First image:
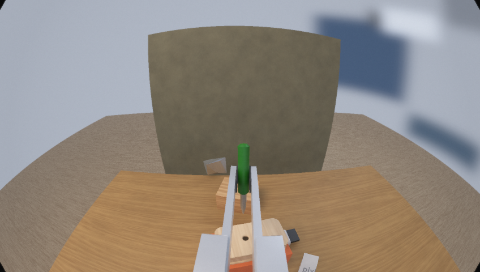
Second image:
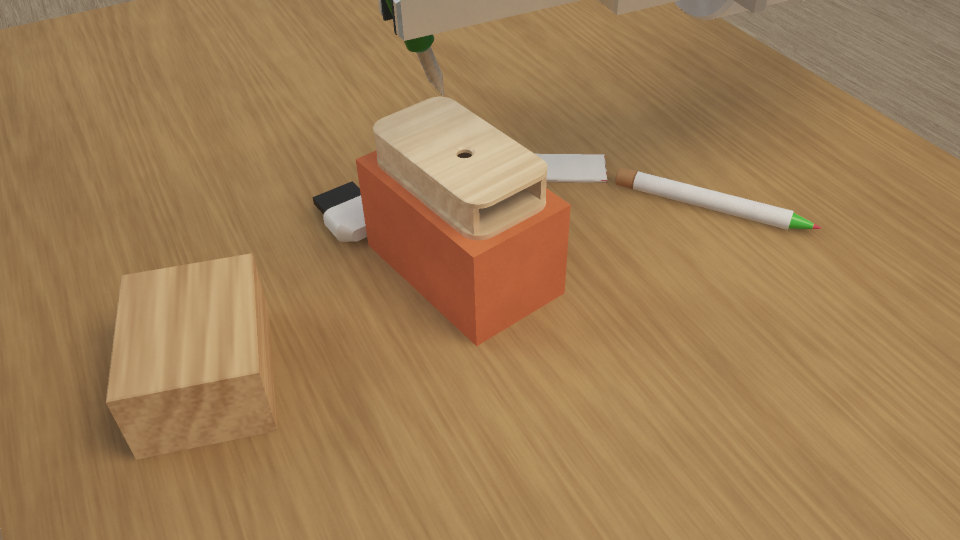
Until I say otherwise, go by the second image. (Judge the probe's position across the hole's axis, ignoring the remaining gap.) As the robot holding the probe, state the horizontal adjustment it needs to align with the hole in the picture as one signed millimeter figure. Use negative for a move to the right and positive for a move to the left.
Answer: -7.6 mm
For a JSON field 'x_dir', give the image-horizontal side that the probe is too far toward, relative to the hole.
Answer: left
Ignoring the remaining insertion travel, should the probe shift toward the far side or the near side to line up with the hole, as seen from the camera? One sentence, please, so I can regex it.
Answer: It should shift toward the far side.
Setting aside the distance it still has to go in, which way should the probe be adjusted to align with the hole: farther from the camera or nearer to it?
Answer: Farther
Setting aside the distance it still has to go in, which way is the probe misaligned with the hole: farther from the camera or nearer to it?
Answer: Nearer
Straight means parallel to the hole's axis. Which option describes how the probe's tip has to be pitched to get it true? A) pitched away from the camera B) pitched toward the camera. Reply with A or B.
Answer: B
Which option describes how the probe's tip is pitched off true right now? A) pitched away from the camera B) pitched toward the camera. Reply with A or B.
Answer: A
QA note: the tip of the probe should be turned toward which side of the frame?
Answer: Left
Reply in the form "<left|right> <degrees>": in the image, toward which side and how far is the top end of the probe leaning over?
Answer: left 16.1
